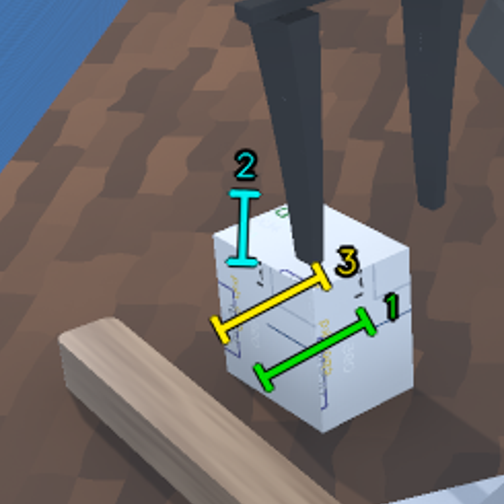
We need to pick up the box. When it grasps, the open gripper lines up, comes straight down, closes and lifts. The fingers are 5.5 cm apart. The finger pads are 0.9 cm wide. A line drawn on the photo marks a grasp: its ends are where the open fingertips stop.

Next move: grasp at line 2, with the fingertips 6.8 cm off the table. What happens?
The fingers miss it, and close on air.
